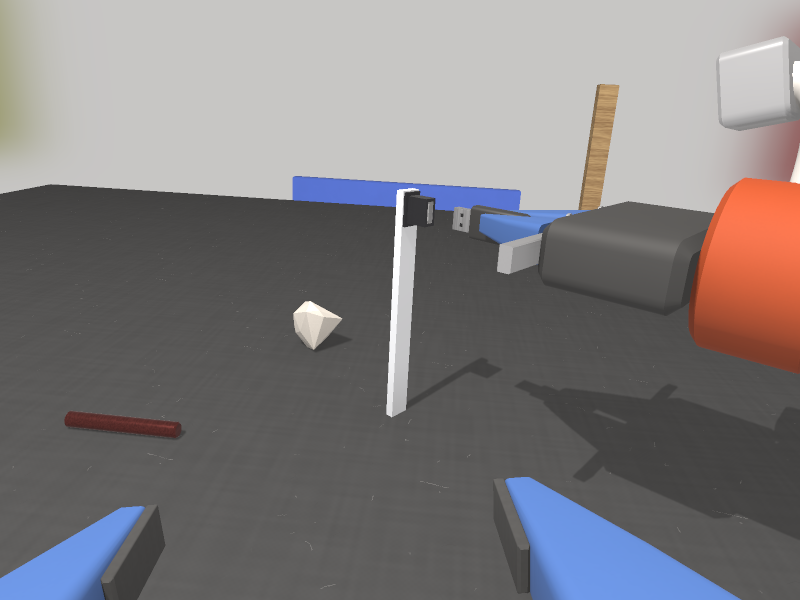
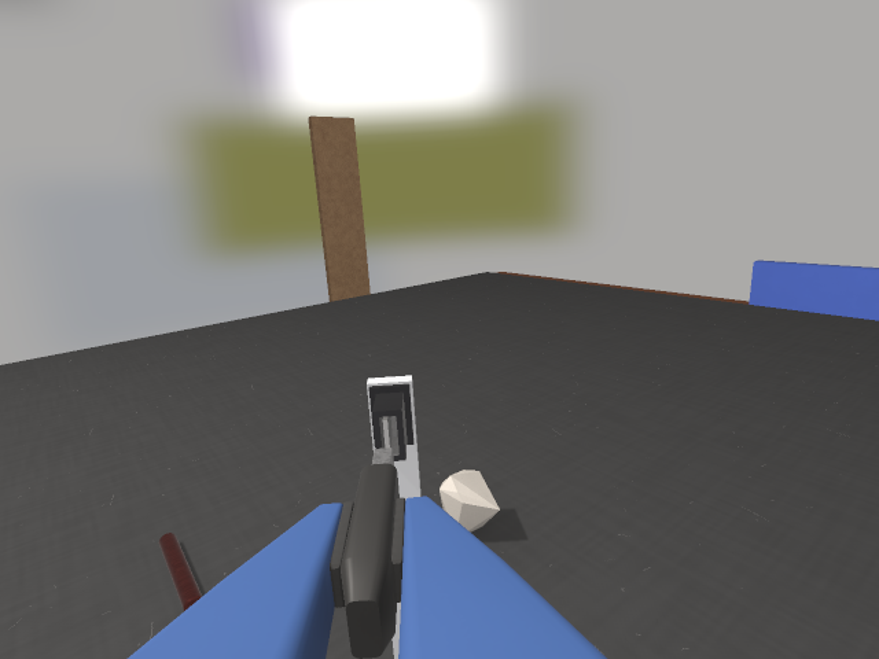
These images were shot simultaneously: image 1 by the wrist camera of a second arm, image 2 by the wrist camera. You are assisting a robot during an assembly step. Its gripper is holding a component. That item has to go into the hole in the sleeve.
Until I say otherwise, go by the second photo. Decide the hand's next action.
It's lined up and straight, so push it straight in.
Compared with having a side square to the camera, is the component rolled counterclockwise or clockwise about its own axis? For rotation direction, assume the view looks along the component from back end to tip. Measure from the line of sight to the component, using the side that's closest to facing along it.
counterclockwise
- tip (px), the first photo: [455, 217]
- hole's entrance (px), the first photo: [430, 212]
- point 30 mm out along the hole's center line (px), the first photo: [474, 221]
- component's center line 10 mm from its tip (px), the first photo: [470, 221]
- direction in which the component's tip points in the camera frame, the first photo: [-0.74, -0.26, 0.62]
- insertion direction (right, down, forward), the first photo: [-0.75, -0.25, 0.61]
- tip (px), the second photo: [385, 469]
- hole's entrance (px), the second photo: [389, 436]
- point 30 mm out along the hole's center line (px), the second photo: [382, 498]
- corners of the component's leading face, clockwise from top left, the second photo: [374, 448], [392, 447], [396, 490], [378, 491]
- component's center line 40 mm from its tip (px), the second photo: [369, 591]
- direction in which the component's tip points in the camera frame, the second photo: [-0.03, -0.27, 0.96]
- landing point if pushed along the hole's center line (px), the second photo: [389, 436]
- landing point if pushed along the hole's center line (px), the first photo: [430, 212]
